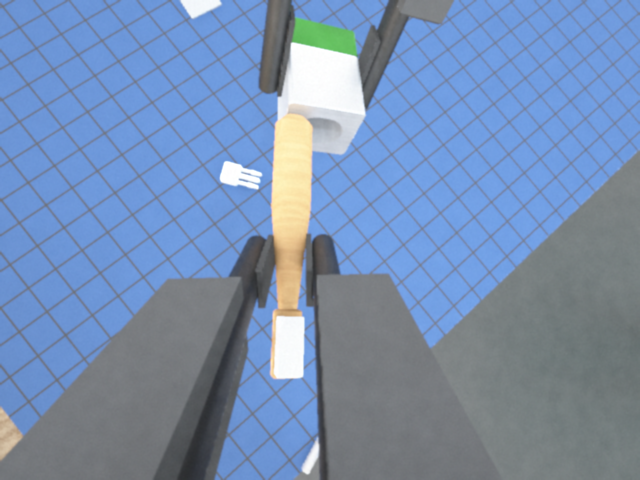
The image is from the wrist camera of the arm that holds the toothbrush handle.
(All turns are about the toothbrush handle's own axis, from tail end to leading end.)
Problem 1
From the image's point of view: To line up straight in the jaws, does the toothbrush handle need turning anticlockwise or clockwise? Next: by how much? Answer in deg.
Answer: 13° anticlockwise
